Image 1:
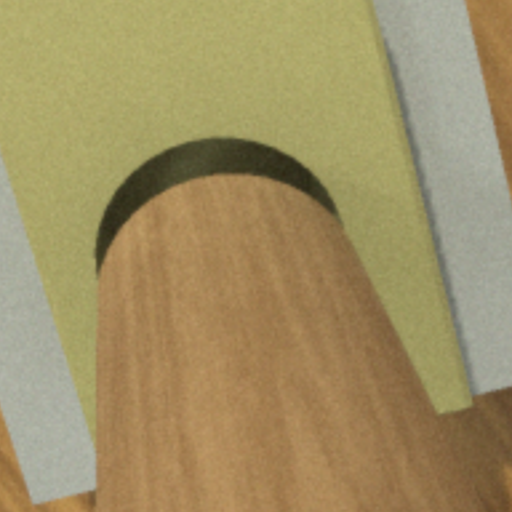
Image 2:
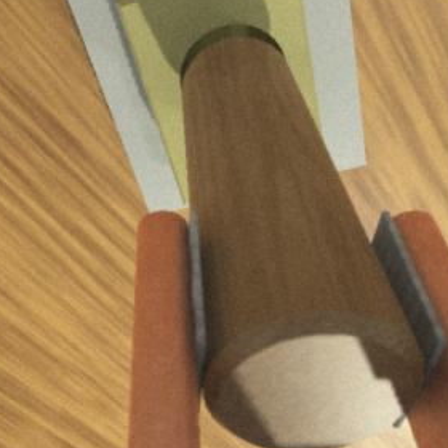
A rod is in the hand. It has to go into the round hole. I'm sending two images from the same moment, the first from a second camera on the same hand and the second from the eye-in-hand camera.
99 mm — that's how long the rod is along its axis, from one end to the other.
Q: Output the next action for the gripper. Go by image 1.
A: It's lined up and straight, so guide it straight in.

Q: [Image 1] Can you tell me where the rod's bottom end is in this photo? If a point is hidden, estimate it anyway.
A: (228, 289)

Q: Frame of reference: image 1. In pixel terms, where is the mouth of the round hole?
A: (220, 256)

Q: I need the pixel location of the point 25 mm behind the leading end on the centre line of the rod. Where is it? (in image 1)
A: (266, 453)

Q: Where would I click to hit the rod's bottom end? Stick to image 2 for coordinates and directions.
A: (236, 88)

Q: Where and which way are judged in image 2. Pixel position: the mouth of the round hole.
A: (233, 77)

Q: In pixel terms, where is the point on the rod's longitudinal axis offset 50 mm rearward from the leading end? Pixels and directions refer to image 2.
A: (262, 192)

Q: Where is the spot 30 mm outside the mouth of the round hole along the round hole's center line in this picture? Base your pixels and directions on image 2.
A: (246, 127)

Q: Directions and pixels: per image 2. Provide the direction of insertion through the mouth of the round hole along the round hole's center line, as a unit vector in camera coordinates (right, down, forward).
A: [0.00, -0.59, 0.81]

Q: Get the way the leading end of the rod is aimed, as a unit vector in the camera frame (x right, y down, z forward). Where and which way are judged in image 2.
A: [0.00, -0.59, 0.81]

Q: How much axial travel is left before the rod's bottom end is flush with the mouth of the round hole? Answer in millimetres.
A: 7 mm

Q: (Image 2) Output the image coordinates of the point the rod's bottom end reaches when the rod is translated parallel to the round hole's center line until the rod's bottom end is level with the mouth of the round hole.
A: (233, 77)

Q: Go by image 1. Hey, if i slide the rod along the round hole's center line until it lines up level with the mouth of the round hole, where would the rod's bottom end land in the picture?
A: (220, 256)
